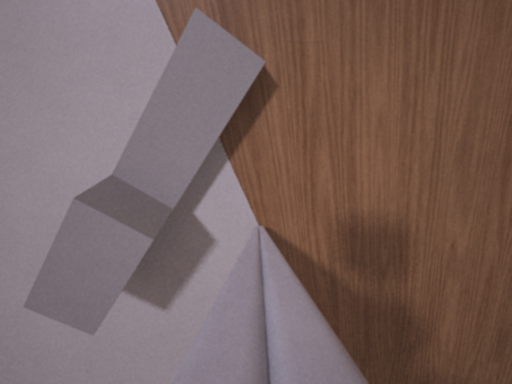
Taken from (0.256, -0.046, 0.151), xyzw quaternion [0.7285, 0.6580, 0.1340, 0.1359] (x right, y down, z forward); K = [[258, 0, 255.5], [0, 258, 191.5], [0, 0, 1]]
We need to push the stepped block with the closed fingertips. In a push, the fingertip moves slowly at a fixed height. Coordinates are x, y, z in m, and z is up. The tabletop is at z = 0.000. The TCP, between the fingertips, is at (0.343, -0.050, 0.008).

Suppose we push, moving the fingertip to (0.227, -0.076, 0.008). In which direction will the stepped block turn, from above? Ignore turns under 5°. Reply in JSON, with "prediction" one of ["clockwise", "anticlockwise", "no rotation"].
{"prediction": "anticlockwise"}

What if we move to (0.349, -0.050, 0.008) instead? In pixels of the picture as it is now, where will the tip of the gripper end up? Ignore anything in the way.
(259, 242)

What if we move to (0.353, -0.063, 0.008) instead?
(240, 249)

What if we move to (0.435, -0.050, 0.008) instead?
(269, 337)
